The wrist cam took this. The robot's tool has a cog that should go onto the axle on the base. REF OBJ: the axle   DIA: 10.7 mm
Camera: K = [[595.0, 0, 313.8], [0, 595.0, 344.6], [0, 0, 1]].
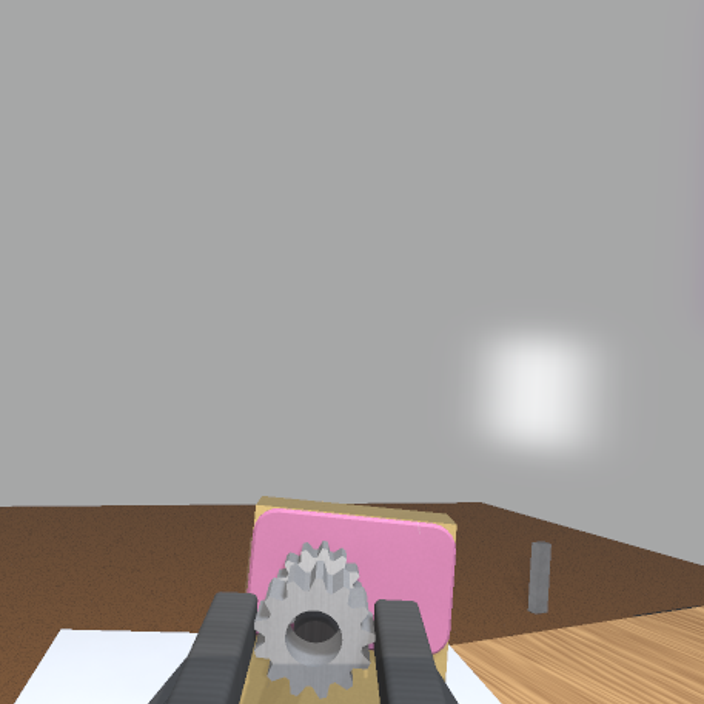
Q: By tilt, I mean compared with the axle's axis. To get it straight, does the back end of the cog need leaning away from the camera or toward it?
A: Toward the camera
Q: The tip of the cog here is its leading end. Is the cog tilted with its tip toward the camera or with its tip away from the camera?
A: It's tilted 7° with its tip toward the camera.
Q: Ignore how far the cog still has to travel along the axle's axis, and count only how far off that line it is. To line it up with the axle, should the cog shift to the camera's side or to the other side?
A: the other side
